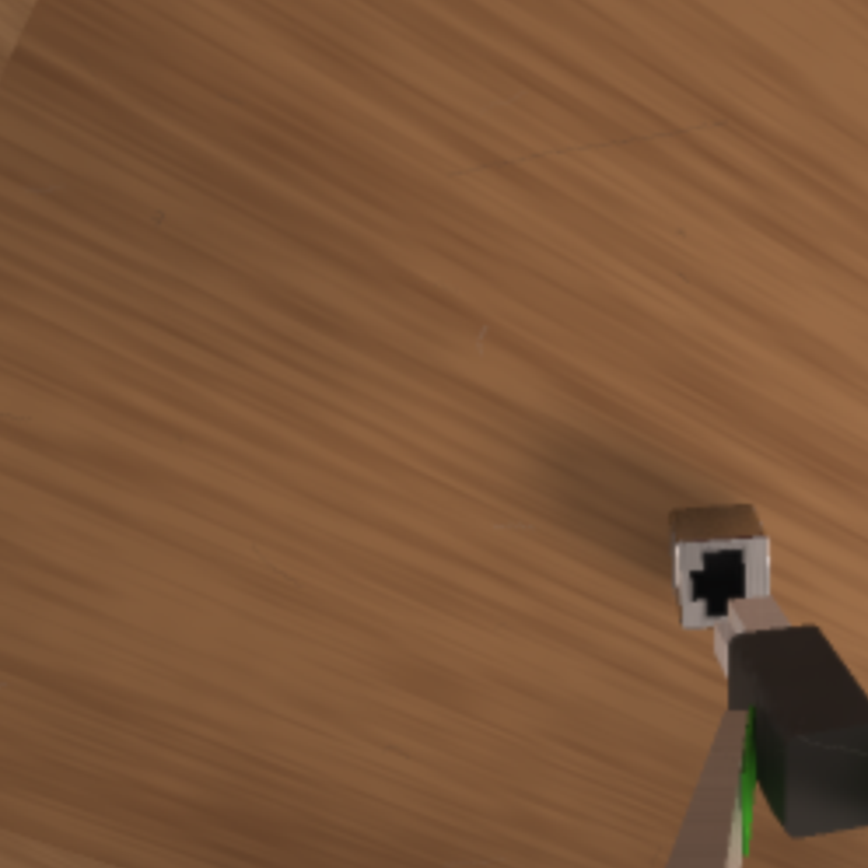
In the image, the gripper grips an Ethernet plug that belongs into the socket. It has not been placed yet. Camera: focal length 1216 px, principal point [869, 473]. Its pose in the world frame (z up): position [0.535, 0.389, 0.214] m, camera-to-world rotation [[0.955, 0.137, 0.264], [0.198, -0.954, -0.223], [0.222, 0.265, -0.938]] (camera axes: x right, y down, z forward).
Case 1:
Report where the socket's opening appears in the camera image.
[724, 583]
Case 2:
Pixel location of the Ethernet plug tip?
[749, 632]
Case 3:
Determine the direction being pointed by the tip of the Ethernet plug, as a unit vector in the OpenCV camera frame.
[-0.32, -0.28, 0.90]
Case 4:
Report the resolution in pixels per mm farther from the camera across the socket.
5.5
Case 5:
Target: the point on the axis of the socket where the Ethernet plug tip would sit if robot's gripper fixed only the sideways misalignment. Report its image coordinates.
[742, 639]
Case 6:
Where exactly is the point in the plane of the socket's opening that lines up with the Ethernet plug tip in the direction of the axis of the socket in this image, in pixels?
[731, 577]
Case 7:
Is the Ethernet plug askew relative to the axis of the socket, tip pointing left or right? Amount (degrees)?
left, 5°
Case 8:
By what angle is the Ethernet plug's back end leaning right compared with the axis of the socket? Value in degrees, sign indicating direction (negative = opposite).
5
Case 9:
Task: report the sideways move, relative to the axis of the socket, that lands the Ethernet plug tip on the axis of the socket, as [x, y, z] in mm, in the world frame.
[-1.0, -1.2, 0.0]
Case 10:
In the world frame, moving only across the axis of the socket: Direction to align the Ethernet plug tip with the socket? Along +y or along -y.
-y
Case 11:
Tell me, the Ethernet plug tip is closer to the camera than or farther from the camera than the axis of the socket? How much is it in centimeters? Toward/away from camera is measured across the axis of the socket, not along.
closer, 0.1 cm
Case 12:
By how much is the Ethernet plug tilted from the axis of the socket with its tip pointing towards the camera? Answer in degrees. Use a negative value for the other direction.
3
